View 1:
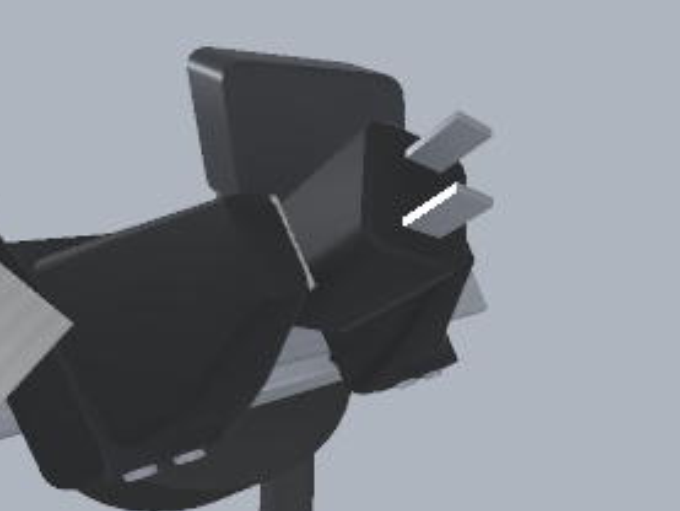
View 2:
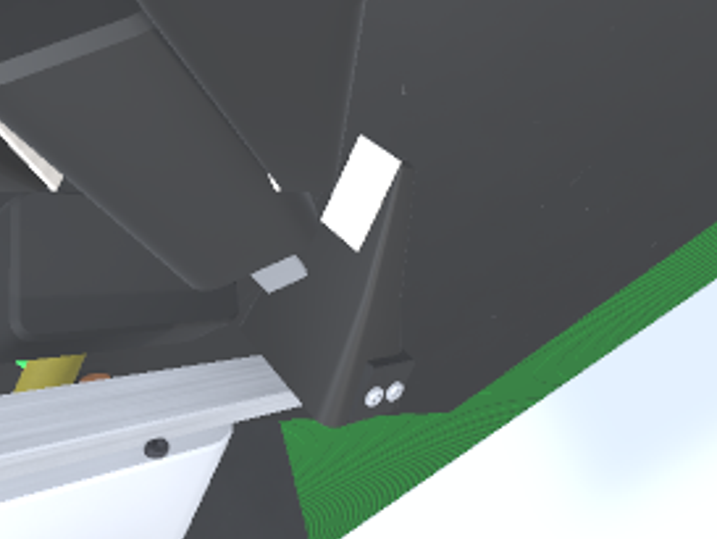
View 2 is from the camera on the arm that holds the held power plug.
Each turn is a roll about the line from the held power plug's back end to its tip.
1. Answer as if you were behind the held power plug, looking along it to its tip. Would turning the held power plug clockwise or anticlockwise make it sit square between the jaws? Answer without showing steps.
Clockwise
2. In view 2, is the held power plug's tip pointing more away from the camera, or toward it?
Away
